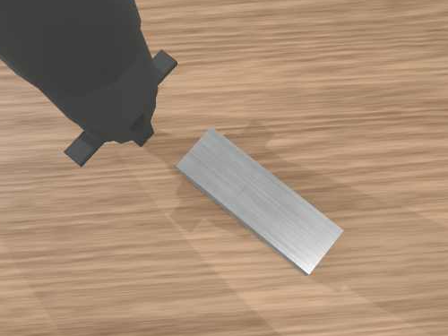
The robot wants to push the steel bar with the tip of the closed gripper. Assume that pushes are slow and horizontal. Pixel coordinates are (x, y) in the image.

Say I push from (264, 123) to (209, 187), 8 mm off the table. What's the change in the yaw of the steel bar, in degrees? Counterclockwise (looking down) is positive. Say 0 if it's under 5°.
34
